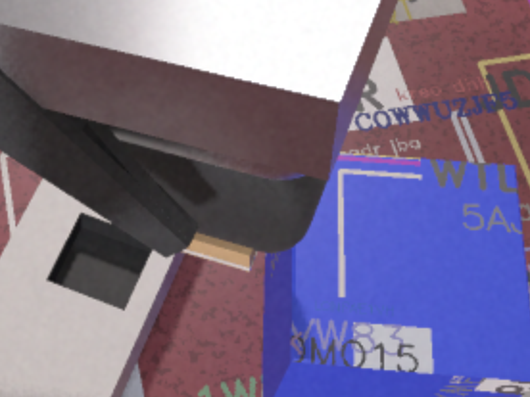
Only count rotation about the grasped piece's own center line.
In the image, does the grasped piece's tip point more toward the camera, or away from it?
away
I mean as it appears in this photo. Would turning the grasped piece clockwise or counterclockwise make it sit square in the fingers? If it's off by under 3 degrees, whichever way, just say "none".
none
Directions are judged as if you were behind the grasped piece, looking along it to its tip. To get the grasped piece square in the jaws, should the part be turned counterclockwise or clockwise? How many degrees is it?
1.8 degrees counterclockwise
